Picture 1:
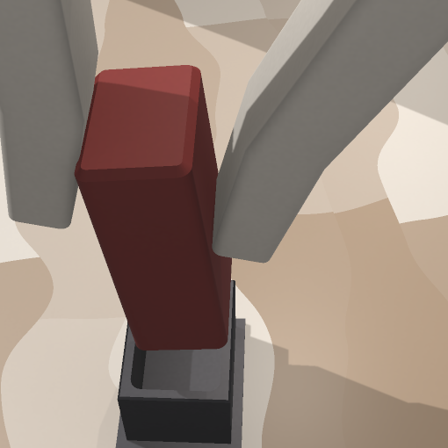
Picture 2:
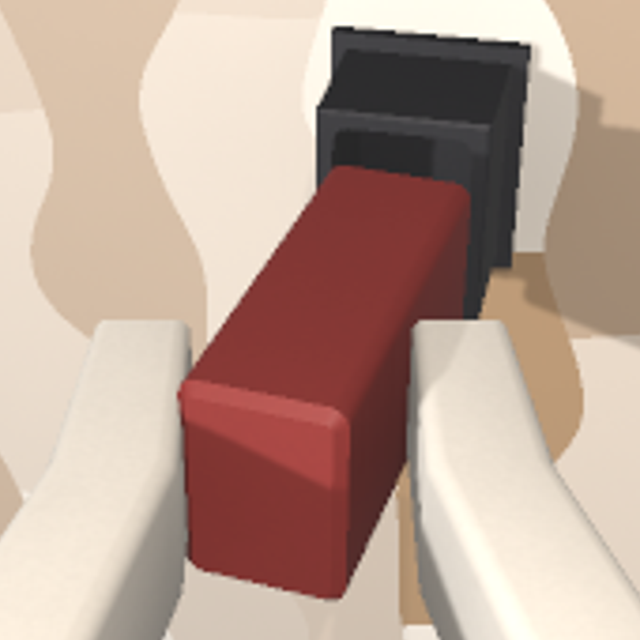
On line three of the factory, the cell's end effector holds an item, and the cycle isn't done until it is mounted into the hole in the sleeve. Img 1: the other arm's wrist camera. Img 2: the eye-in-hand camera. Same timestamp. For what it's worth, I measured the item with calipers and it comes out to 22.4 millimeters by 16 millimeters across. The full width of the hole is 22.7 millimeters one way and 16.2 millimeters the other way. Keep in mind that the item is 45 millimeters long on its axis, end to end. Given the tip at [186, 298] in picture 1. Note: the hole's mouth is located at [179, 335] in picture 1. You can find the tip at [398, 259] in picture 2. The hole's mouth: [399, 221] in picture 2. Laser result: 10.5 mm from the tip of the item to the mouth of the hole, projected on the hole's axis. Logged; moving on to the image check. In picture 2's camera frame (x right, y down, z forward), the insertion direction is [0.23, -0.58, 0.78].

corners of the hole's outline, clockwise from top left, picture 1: [142, 285], [224, 287], [219, 391], [129, 388]
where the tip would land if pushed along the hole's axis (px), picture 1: [189, 330]
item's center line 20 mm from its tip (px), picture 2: [343, 354]
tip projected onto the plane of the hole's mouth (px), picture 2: [414, 213]
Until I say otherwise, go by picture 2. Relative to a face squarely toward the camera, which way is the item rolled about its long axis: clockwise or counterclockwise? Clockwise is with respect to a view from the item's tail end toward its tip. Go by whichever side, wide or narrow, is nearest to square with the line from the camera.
counterclockwise
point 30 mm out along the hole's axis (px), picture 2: [346, 364]
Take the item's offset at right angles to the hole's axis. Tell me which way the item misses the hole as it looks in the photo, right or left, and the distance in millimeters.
Right, 1.4 millimeters
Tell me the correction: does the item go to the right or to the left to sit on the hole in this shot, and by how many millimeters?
To the left, 1.4 millimeters
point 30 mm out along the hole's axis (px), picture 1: [168, 236]
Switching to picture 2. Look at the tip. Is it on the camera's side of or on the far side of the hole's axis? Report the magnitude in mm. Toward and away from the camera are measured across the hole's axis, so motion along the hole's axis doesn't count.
1.7 mm to the camera's side
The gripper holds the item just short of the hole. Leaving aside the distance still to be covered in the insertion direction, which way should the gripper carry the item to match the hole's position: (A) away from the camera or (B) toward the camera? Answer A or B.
A
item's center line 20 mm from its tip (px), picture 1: [168, 228]
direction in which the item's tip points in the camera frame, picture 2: [0.33, -0.56, 0.76]
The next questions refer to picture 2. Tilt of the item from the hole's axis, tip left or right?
right
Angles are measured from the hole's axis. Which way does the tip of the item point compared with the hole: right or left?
Right
